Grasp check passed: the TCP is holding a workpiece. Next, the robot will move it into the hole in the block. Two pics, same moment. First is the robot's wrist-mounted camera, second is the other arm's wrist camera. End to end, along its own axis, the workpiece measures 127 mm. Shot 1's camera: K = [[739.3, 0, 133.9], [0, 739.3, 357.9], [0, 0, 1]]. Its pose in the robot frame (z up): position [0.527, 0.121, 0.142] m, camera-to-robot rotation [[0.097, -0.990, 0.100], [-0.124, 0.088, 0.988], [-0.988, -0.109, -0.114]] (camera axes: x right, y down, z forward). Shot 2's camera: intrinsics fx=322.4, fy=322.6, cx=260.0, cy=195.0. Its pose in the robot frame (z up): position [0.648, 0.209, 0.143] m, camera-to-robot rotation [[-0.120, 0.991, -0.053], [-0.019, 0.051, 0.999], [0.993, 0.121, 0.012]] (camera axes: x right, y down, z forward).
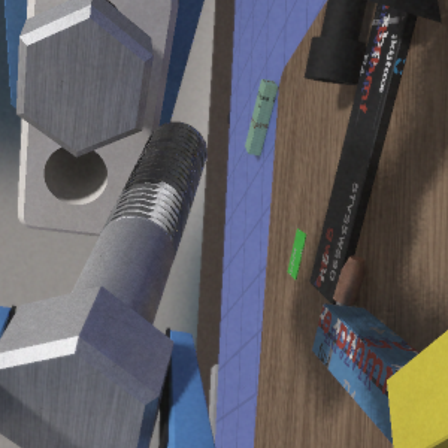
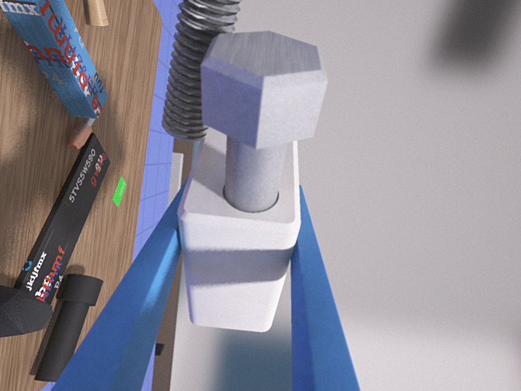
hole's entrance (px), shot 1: [75, 175]
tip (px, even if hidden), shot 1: [176, 150]
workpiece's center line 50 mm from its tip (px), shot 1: [146, 224]
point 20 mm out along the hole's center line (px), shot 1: [72, 202]
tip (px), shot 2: [185, 128]
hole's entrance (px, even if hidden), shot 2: [258, 126]
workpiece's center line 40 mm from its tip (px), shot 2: [204, 32]
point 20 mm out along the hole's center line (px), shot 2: [263, 86]
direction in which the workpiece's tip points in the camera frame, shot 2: [-0.32, 0.70, 0.64]
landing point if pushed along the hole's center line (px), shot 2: [185, 135]
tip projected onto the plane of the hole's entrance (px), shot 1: [176, 146]
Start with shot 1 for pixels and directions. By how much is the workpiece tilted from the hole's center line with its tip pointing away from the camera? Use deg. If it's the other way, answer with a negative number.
-1
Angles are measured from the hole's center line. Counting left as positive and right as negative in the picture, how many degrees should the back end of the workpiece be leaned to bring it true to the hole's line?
-13°
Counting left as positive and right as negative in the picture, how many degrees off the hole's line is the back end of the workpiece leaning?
13°
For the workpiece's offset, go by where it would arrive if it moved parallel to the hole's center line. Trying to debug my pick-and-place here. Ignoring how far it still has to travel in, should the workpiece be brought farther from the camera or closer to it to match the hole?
Farther
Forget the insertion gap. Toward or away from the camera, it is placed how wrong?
Too much toward the camera
